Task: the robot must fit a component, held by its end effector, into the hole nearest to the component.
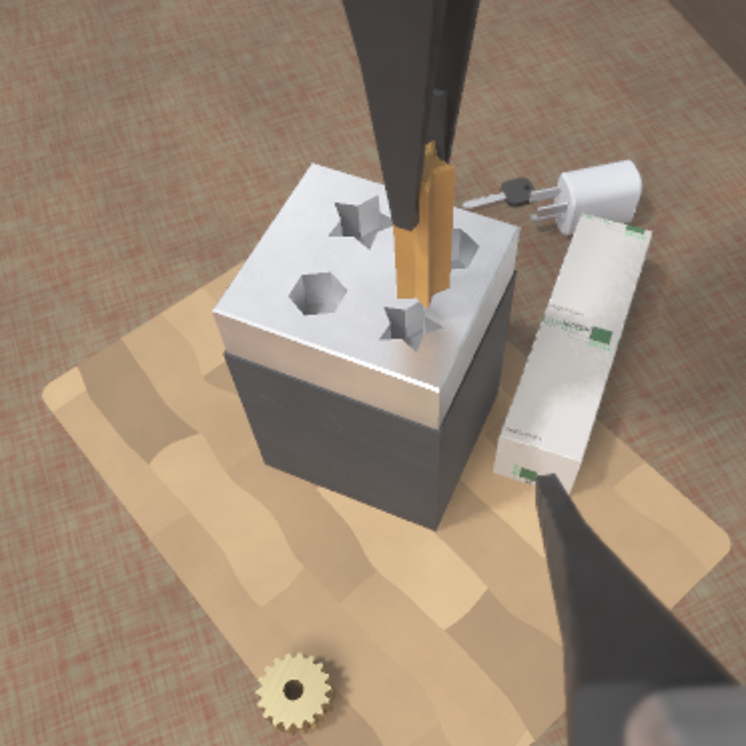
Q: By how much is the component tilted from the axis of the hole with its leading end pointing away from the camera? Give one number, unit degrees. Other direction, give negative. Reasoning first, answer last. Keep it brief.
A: If it were straight, the component would be seen about 39° from end-on
It's seen about 34° from end-on
Its top leans 39 - 34 = 5° toward the camera, so its leading end points away from the camera
Final answer: 5
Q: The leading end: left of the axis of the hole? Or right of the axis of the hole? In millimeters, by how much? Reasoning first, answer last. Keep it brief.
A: Leading end at (421, 288), hole at (409, 324)
Gap along the axis ≈ 8.9 mm
Pushed straight in, it lands at (421, 303)
Its miss has a component of 12.9 px right
Scale that way ≈ 2.67 px/mm
Offset = 12.9 / 2.67 = 4.8 mm
Final answer: right, 4.8 mm
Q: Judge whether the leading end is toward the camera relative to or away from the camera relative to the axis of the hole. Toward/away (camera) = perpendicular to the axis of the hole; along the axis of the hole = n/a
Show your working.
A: Leading end at (421, 288), hole at (409, 324)
Gap along the axis ≈ 8.9 mm
Pushed straight in, it lands at (421, 303)
Its miss has a component of 21.3 px away from the camera
Scale that way ≈ 2.15 px/mm
Offset = 21.3 / 2.15 = 9.9 mm
Final answer: away
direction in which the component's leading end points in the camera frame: [0.02, 0.38, 0.92]
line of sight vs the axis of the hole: 37°
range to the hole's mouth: 30.3 cm
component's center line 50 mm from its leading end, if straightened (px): (421, 184)
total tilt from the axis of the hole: 5°
